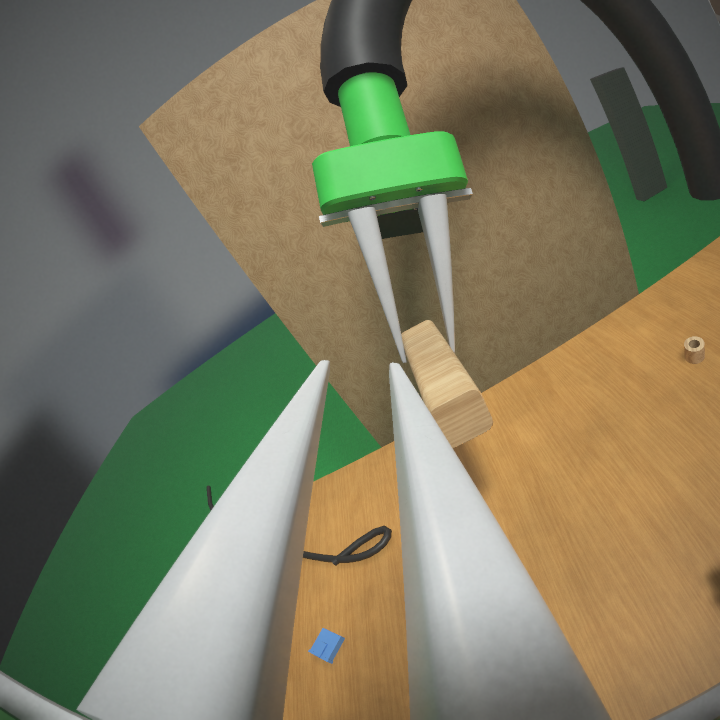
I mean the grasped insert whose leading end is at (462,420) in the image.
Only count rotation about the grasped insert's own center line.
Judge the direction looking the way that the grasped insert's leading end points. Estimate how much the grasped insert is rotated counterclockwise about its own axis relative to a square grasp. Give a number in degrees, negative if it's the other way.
-17
